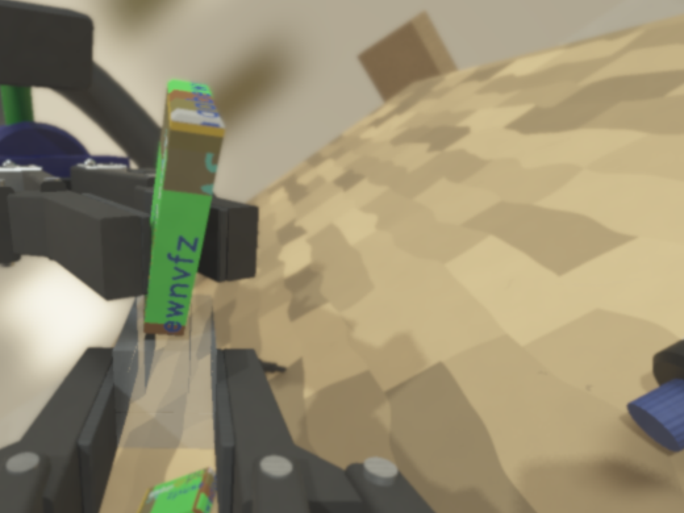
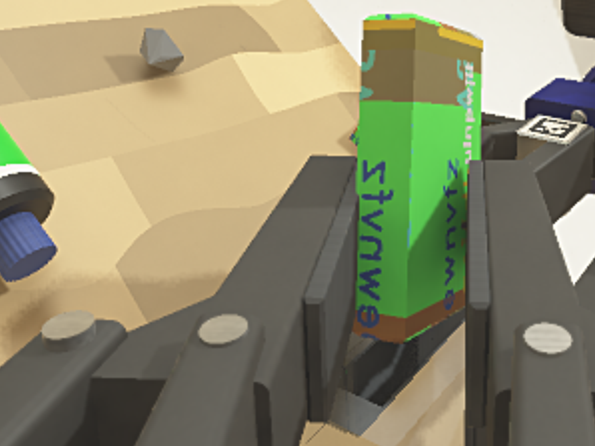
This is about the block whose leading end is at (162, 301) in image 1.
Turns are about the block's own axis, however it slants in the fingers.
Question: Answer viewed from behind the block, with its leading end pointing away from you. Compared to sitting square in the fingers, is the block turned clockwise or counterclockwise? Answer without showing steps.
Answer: clockwise
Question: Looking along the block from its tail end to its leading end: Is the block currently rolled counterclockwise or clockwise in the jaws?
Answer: clockwise
